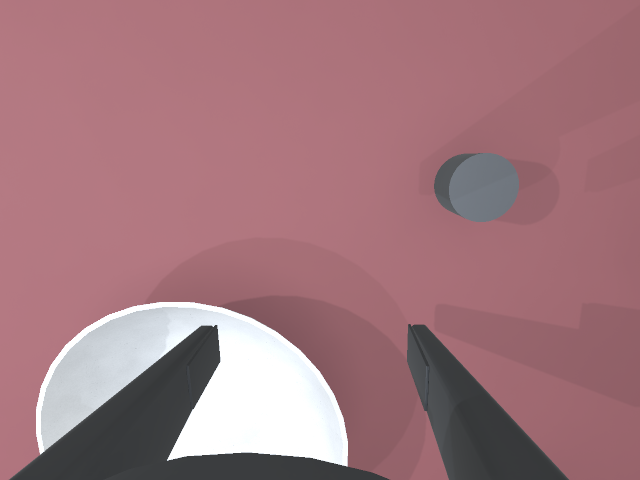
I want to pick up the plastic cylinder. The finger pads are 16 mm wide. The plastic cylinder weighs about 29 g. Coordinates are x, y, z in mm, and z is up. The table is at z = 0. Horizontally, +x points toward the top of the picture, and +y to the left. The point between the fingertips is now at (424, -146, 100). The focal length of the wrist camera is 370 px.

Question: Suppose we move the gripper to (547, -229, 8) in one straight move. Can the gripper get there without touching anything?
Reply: Yes

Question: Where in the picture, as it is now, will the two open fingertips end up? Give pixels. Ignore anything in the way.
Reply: (401, 65) and (537, 60)

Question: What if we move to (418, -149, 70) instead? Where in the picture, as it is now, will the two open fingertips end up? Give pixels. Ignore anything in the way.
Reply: (244, 324) and (400, 324)

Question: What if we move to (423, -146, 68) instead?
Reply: (239, 313) and (394, 312)
